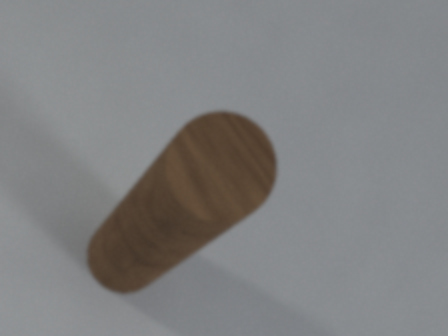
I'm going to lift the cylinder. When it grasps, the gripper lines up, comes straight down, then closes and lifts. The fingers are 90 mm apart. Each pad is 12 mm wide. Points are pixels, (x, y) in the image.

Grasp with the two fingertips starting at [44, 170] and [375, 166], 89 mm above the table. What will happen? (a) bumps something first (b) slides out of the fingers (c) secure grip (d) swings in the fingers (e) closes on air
c
